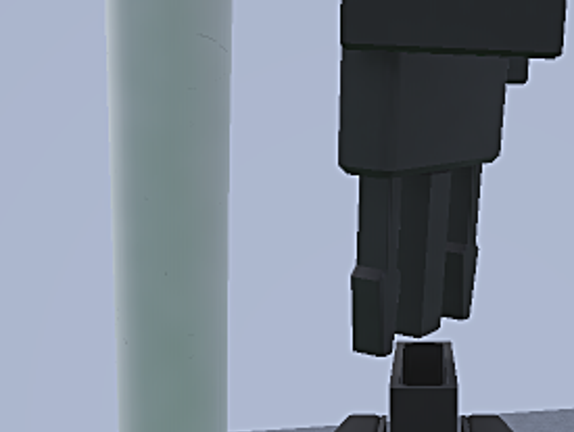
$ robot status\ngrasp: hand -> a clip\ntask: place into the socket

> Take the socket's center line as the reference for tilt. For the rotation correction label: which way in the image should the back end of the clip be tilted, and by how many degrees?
Left, 4°

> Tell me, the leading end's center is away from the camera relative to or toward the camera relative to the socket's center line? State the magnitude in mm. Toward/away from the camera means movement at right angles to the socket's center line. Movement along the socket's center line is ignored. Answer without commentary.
1.8 mm toward

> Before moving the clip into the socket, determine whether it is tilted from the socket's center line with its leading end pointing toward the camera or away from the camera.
away

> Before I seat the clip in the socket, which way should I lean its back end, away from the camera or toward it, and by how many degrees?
Away from the camera, by 6 degrees.

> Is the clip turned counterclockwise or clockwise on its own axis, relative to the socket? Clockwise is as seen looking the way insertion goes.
clockwise

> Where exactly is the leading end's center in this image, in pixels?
(415, 332)

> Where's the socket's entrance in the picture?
(423, 361)

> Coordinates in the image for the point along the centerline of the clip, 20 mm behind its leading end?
(424, 180)

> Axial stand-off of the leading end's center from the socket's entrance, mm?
4.4 mm

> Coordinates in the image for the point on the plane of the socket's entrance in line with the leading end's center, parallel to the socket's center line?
(415, 364)

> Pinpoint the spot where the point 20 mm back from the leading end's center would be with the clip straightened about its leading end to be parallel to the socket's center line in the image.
(415, 179)
